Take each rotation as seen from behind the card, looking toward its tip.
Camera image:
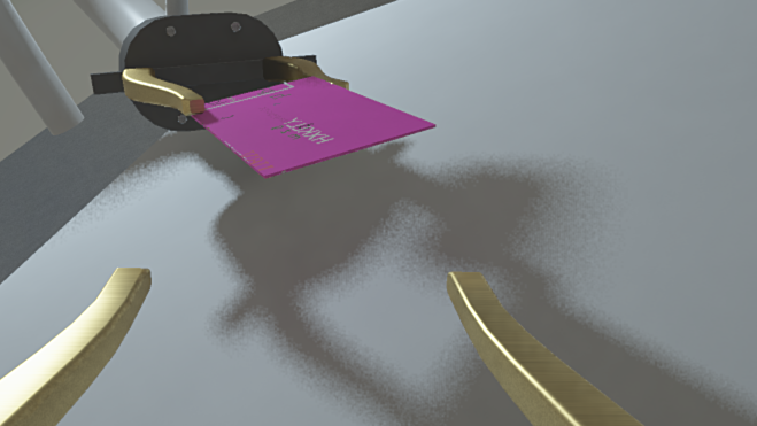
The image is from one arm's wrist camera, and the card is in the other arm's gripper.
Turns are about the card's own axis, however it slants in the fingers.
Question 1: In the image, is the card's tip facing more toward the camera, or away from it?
Toward
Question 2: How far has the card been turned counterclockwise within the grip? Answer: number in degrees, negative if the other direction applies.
-7
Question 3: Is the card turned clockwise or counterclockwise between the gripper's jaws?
Clockwise
